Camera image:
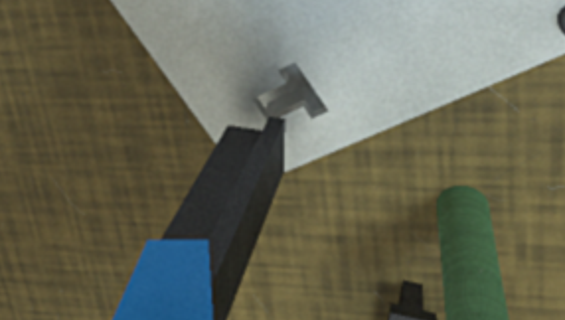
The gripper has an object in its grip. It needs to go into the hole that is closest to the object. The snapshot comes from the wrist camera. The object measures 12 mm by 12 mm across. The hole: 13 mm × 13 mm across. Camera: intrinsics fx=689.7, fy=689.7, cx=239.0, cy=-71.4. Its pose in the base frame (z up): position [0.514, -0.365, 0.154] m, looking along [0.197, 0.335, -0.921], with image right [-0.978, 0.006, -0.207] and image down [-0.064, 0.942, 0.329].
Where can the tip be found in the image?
(255, 140)
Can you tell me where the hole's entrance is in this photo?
(285, 99)
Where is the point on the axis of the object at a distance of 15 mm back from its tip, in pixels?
(235, 183)
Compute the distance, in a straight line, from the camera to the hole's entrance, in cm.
14.7 cm
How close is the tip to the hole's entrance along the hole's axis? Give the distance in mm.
6 mm
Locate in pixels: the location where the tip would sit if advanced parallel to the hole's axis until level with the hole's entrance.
(260, 124)
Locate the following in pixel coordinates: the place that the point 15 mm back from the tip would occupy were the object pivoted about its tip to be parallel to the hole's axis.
(240, 190)
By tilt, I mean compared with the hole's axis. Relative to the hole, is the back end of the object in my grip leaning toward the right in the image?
No
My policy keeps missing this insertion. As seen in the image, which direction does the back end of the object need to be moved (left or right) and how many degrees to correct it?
Right, 5 degrees
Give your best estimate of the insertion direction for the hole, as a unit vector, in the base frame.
[0.00, 0.00, -1.00]
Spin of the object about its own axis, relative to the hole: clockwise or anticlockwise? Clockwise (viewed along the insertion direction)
clockwise
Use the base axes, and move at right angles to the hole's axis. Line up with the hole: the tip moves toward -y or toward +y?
-y
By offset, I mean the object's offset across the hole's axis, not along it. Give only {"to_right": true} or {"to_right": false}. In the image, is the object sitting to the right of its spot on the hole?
{"to_right": false}
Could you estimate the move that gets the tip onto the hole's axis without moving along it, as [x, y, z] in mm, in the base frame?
[-5.2, -6.9, 0.0]
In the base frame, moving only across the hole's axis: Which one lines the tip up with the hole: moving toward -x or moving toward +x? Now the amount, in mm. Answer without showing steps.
5 mm -x
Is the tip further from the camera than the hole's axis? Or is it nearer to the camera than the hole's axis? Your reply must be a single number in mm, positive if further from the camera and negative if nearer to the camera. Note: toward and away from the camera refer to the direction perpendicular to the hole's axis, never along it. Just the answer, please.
8
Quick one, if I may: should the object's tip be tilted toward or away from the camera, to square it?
Toward
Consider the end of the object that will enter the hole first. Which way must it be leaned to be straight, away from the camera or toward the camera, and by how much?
Toward the camera, 4°
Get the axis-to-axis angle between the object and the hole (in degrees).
7
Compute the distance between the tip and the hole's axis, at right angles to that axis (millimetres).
9
